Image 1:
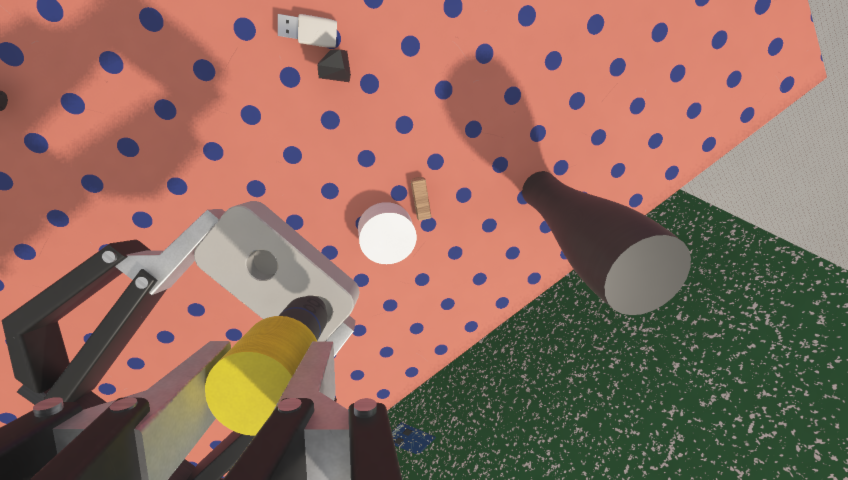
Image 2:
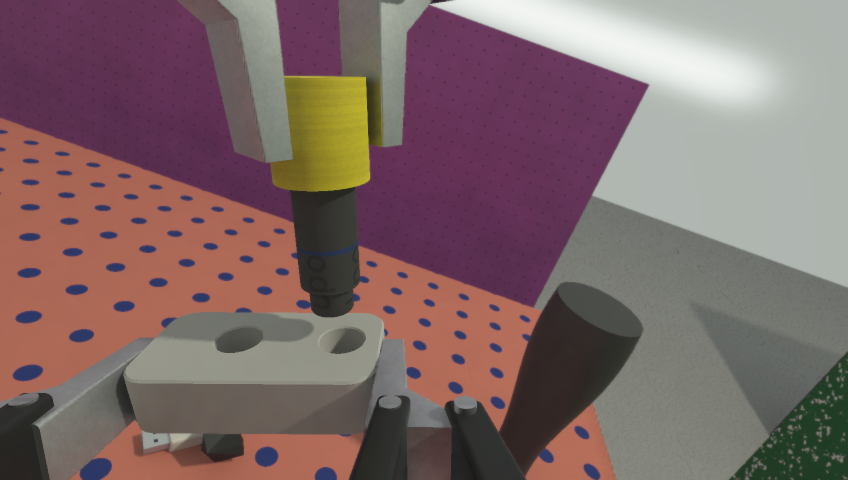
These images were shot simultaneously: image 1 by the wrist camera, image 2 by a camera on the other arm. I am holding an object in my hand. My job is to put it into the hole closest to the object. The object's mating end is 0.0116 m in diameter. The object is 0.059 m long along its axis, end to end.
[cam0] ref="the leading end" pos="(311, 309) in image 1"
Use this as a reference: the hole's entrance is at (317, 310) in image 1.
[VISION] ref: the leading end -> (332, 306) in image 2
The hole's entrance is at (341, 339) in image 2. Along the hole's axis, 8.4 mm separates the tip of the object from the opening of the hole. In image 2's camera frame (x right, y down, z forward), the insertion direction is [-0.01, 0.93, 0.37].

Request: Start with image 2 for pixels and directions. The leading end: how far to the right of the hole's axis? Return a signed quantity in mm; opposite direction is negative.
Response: -1.8
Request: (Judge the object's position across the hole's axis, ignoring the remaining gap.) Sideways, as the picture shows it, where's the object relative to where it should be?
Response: Too far left
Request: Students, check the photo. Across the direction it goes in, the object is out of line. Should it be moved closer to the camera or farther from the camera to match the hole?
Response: Closer
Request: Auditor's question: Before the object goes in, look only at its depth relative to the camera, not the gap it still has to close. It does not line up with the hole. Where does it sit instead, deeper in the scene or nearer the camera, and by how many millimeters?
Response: Deeper in the scene, 3.5 mm
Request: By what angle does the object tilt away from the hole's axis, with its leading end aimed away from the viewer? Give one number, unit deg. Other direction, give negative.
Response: 0.0
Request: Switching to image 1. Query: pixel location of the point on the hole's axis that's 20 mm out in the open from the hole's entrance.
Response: (303, 331)
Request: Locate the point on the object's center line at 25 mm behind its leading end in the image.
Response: (292, 336)
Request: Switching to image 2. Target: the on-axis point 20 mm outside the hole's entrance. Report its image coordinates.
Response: (337, 273)
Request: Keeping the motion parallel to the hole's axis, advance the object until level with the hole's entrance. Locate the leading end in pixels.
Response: (334, 333)
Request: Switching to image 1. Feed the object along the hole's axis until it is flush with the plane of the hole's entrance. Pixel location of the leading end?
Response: (316, 301)
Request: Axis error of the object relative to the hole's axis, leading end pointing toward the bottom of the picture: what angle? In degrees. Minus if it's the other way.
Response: 0.0
